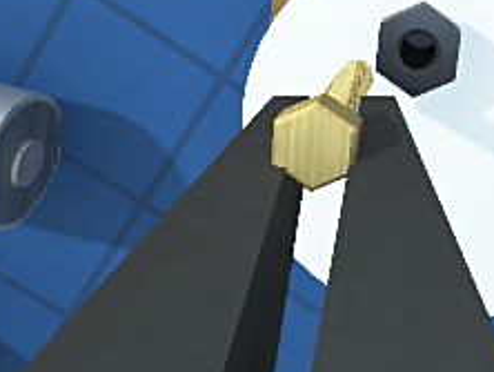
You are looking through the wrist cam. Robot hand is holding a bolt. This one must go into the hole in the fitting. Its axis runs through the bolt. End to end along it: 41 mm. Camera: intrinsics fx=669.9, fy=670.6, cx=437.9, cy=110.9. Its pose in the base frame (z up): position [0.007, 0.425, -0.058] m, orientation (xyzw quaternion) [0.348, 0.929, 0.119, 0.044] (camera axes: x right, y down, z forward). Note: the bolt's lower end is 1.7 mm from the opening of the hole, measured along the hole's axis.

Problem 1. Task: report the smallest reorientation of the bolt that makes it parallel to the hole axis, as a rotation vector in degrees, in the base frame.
[0, 0, 0]

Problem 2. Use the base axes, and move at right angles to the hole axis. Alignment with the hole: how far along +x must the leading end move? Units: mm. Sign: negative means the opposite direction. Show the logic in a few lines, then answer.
Move right ≈ 10.4 mm, along [-0.75, 0.66, 0.00]
Move toward the bottom of the picture ≈ -3.7 mm, along [0.66, 0.75, 0.00]
x: 10.4 × -0.75 + -3.7 × 0.66 = -10.2 mm
Final answer: -10.2

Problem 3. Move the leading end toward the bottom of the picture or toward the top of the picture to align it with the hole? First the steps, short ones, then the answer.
Leading end at [357, 75], hole at [417, 52]
Gap along the axis ≈ 1.7 mm
Pushed straight in, it lands at [358, 73]
Its miss has a component of 21.0 px toward the bottom of the picture
Scale that way ≈ 5.67 px/mm
Offset = 21.0 / 5.67 = 3.7 mm
Final answer: Up

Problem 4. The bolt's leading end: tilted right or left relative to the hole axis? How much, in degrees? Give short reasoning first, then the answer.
Leading end at [357, 75]
30 mm back along its center line: [329, 122]
If it were straight, that would be at [330, 122]
The difference has a component of 0.9 px left
At about 7.76 px/mm, that's 0.9 / 7.76 = 0.1 mm
Its back end leans asin(0.1 / 30) = 0° that way
Final answer: 0°

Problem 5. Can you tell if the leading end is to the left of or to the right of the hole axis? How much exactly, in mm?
10.4 mm left

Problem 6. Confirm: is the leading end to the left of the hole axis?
Yes

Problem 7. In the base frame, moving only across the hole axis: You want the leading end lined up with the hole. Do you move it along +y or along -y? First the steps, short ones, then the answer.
Move right ≈ 10.4 mm, along [-0.75, 0.66, 0.00]
Move toward the bottom of the picture ≈ -3.7 mm, along [0.66, 0.75, 0.00]
y: 10.4 × 0.66 + -3.7 × 0.75 = 4.1 mm
Final answer: +y

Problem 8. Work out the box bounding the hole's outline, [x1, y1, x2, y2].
[399, 34, 436, 71]

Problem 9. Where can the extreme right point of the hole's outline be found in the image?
[436, 52]

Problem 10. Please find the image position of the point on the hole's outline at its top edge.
[417, 34]

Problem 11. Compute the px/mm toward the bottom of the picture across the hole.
5.7

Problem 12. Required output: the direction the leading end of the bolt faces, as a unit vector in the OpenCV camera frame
[0.00, -0.25, 0.97]
